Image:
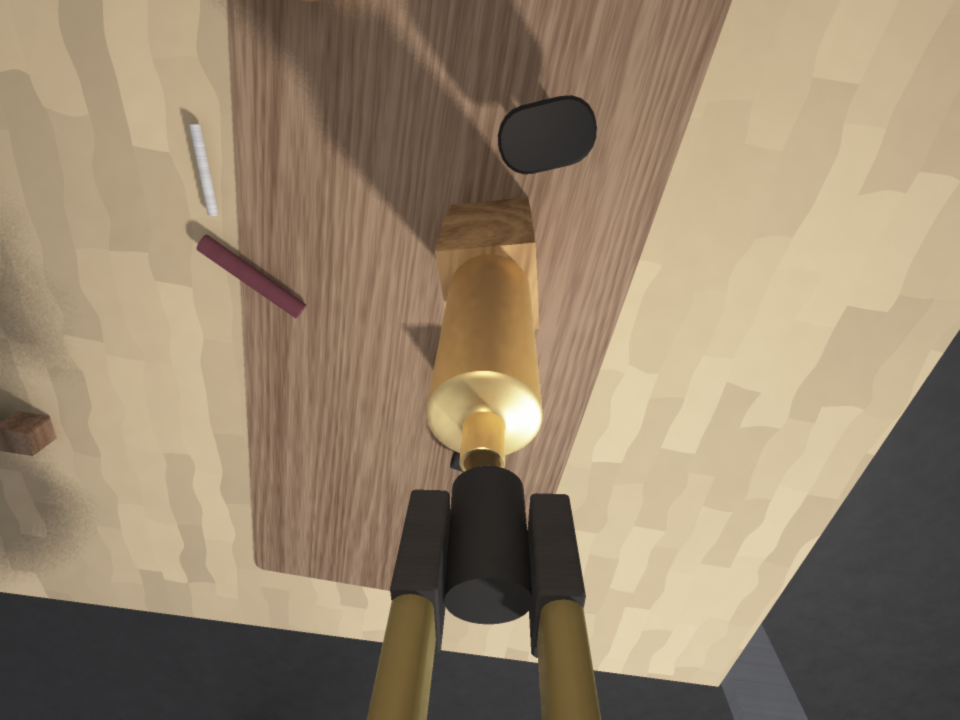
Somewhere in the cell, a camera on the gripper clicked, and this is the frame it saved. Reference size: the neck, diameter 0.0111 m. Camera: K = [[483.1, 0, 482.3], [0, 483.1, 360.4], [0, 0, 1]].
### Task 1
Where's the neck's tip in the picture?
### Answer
[482, 464]
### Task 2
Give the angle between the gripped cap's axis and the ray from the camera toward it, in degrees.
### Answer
51
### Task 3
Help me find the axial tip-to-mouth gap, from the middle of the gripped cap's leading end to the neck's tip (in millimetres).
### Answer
6
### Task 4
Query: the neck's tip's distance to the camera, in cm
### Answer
12.0 cm
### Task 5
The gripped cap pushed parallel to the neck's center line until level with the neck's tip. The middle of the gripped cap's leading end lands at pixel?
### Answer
[488, 470]
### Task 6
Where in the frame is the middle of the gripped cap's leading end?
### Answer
[487, 489]
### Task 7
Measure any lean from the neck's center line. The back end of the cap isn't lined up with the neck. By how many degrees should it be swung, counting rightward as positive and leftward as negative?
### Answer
-2°
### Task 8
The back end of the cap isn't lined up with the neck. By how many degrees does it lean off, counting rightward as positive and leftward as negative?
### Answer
+2°
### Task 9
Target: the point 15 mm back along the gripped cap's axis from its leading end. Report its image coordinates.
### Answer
[488, 546]
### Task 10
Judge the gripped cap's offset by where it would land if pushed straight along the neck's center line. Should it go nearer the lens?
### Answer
Yes
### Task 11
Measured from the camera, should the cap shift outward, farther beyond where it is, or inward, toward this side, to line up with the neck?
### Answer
Inward
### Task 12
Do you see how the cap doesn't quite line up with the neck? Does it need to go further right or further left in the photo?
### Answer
It needs to go further left.
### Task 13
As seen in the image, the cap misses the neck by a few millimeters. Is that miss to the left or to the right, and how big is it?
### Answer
To the right, 2 mm
